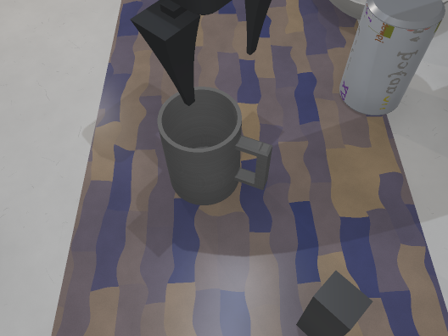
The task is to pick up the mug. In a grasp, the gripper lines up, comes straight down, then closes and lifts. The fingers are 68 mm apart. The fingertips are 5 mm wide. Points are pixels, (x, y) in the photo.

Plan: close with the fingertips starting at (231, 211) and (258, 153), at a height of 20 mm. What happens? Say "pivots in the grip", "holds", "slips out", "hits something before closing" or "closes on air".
holds
